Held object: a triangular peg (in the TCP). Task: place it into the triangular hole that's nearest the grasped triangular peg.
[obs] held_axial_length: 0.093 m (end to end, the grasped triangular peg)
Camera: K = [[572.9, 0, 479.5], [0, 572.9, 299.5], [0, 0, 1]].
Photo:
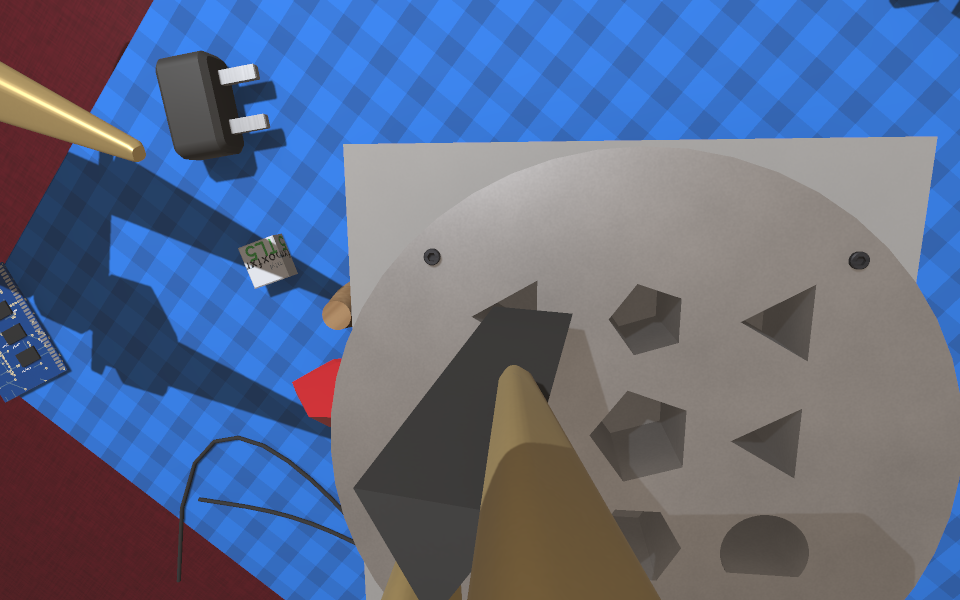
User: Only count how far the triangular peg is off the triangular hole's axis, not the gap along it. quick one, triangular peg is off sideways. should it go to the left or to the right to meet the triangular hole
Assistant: to the left

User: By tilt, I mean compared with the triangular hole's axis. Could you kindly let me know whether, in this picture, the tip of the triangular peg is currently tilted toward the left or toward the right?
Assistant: The tip is tilted toward the right.

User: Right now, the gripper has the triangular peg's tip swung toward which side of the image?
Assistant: Right

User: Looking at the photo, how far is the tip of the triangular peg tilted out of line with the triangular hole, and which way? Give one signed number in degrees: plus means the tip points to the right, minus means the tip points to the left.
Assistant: 7°

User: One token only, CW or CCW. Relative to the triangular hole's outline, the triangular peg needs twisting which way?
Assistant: CCW

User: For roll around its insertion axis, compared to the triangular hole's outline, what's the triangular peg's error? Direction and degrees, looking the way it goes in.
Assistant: Clockwise 33°

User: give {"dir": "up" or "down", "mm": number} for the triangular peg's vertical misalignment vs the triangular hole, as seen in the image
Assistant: {"dir": "down", "mm": 1.7}

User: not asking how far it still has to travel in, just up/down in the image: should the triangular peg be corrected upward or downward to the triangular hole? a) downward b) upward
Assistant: b

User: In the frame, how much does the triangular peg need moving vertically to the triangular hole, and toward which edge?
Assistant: 1.7 mm, toward the top edge

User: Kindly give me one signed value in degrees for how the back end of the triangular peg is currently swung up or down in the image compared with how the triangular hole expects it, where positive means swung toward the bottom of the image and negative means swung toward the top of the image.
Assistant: +4°

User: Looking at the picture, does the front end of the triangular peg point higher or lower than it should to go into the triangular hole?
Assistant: higher
